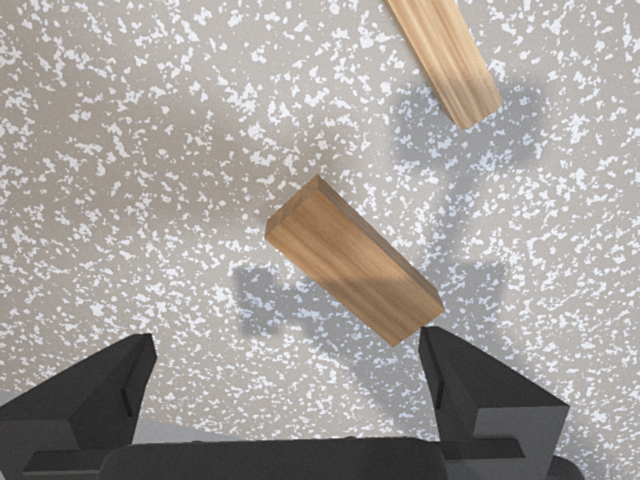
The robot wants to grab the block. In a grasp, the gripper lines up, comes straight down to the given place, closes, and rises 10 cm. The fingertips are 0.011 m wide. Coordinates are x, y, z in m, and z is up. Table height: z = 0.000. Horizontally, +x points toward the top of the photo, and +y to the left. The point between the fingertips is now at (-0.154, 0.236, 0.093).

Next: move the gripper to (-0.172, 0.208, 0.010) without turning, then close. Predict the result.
It's held firmly, and lifts cleanly.

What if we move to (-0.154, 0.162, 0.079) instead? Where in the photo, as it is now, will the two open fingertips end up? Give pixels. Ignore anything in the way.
(368, 315) and (609, 309)

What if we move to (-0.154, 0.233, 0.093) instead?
(165, 345) and (429, 338)
